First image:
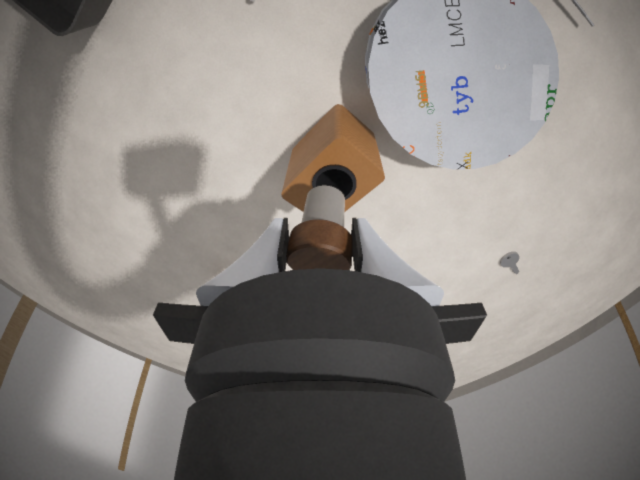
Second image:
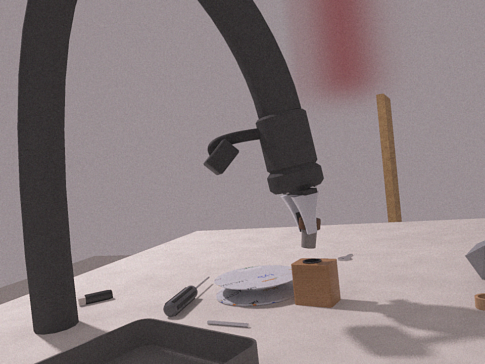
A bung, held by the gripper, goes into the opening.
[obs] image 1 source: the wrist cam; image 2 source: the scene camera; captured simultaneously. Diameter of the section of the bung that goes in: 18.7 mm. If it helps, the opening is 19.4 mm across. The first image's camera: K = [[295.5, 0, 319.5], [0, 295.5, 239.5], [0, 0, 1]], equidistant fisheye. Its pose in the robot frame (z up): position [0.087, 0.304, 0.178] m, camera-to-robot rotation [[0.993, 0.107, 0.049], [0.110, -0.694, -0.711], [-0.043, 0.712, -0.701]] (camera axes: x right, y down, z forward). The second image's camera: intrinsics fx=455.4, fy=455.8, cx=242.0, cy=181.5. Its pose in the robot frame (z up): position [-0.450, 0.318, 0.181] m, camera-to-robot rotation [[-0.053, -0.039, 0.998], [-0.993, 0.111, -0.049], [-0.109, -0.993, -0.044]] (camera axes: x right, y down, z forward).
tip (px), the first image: (325, 199)
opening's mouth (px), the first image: (334, 184)
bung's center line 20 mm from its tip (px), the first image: (321, 233)
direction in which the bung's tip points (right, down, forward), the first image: [0.09, -0.80, 0.59]
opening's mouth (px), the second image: (311, 260)
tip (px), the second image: (308, 247)
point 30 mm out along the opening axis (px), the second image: (309, 236)
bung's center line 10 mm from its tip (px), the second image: (308, 239)
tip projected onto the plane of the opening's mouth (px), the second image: (309, 261)
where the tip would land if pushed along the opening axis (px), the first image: (326, 178)
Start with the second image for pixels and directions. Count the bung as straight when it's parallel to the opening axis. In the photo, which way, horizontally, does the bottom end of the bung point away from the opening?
Left
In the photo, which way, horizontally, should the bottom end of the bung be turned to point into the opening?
Right
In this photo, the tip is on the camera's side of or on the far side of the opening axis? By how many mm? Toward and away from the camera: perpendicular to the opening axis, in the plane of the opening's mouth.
5 mm to the camera's side
